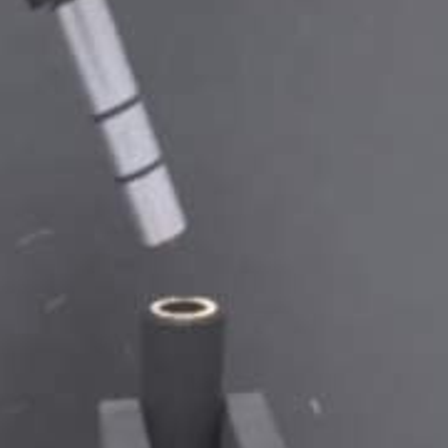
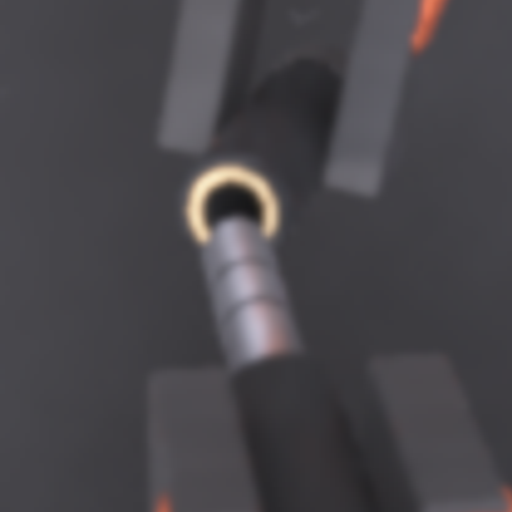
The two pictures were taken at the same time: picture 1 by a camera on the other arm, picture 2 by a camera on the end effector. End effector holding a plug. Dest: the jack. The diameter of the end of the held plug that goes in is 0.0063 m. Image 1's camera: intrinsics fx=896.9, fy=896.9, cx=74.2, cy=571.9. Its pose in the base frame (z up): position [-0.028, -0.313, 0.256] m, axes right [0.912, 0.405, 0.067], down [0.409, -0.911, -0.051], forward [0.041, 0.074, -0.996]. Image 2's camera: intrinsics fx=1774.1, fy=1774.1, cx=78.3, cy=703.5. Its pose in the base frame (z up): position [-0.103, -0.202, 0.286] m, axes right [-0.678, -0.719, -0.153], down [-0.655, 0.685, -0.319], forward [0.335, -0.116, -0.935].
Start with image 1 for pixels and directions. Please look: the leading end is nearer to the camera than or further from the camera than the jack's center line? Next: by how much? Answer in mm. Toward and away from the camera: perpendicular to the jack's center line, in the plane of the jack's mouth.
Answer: 0.9 mm nearer
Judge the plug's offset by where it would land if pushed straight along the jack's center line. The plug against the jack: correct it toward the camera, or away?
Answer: away
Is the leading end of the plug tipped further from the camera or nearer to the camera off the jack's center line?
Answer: further
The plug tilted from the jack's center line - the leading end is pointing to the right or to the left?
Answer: right
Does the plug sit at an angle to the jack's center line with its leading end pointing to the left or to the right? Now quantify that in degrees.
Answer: 21.5° right
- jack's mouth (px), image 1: (183, 307)
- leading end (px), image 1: (165, 241)
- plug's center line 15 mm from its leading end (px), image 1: (121, 124)
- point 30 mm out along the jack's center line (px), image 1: (189, 53)
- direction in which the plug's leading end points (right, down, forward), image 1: [0.41, 0.76, 0.51]
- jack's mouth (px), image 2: (232, 212)
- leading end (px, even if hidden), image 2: (235, 247)
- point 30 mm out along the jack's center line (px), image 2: (141, 336)
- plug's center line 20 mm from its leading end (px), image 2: (262, 349)
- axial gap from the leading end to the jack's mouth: 9.0 mm
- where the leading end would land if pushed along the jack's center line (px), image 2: (259, 213)
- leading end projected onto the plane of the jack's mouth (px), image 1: (165, 309)
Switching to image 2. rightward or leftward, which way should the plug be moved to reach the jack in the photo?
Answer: leftward
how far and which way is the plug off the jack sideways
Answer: 2.6 mm right
